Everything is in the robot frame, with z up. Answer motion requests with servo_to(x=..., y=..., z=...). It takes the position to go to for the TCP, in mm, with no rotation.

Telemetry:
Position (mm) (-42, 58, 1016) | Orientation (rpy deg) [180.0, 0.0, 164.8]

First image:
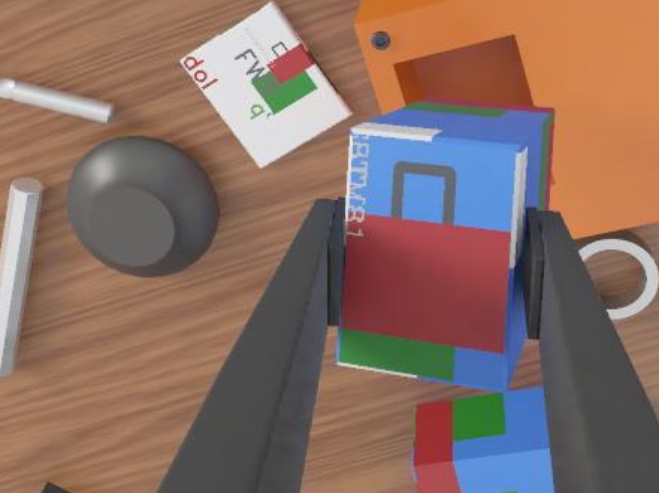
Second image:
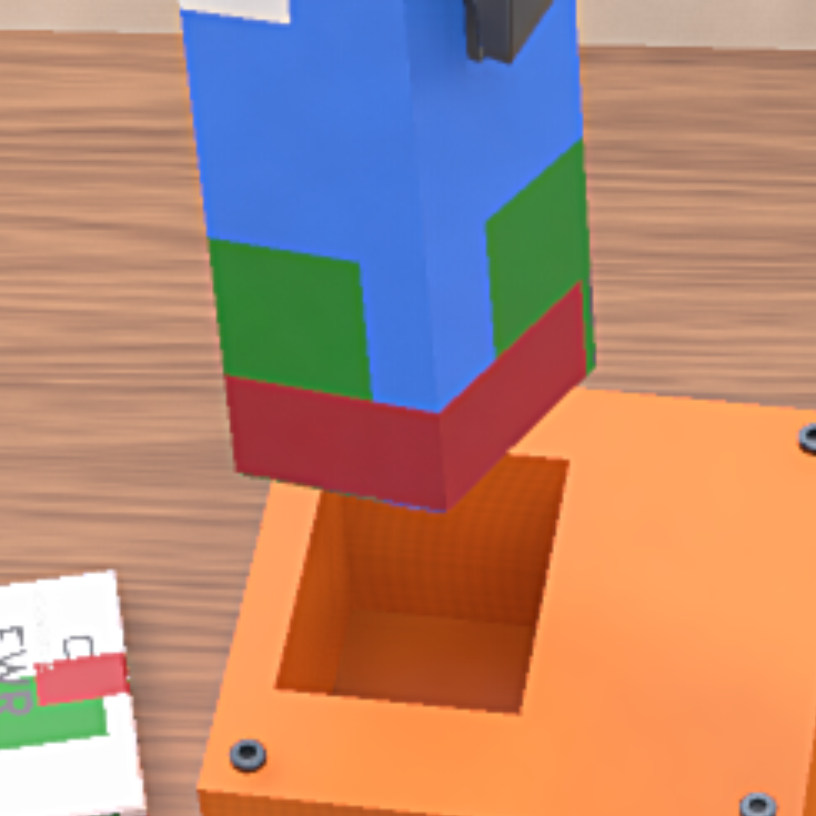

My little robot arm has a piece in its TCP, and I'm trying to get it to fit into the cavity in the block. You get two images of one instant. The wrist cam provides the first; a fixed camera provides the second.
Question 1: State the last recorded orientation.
[180.0, 0.0, 164.8]
